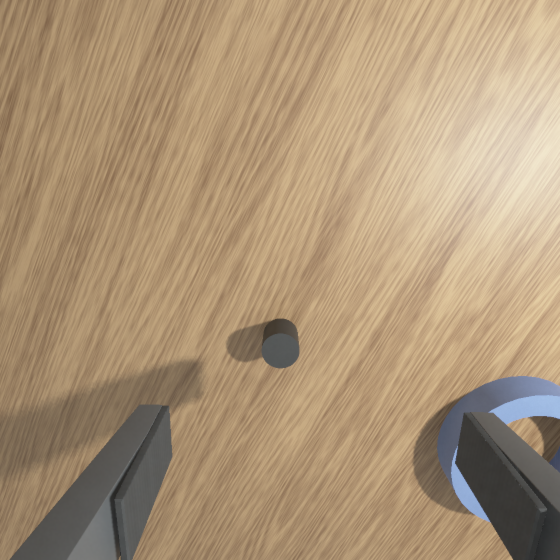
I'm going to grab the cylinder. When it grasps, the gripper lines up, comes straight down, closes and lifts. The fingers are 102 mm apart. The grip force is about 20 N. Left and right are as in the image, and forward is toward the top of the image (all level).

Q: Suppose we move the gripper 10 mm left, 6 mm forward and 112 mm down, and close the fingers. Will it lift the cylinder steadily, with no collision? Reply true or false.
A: false

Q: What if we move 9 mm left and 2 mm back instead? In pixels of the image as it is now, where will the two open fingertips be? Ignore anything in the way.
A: [146, 435] and [432, 442]
